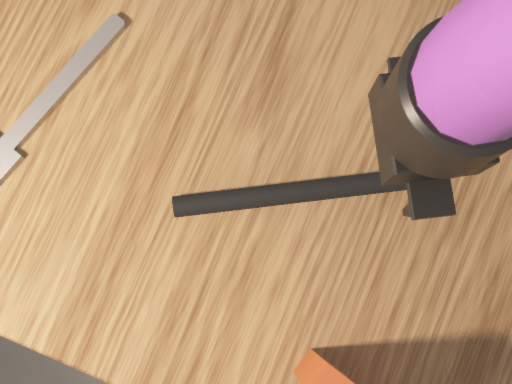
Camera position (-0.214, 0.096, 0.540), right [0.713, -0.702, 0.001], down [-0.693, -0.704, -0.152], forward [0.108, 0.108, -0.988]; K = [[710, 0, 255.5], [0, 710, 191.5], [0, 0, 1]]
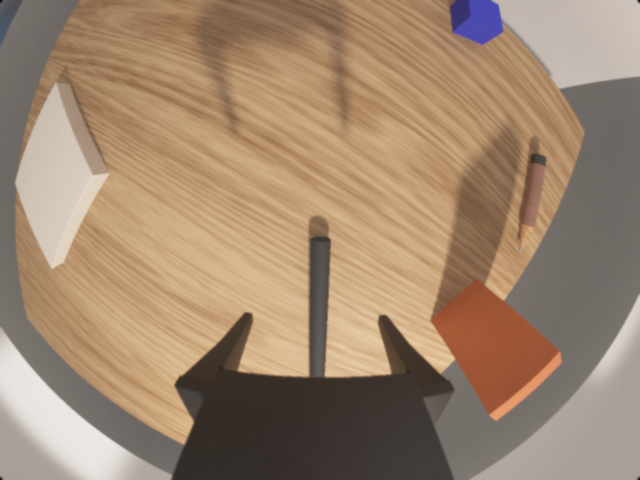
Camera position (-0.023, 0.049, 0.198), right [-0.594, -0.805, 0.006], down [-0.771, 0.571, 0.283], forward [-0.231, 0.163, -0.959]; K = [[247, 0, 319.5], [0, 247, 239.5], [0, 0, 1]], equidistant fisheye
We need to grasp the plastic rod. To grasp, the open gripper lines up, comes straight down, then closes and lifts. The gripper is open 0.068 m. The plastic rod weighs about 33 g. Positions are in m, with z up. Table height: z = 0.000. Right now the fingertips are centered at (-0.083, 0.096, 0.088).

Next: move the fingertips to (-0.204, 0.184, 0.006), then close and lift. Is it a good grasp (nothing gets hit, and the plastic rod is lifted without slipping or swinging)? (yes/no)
yes

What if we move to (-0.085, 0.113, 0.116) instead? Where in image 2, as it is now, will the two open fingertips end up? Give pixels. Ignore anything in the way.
(219, 365) and (360, 372)

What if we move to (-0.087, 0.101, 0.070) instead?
(257, 309) and (367, 311)

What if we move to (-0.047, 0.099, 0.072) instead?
(215, 259) and (333, 263)

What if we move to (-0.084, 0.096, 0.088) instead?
(254, 318) and (379, 320)
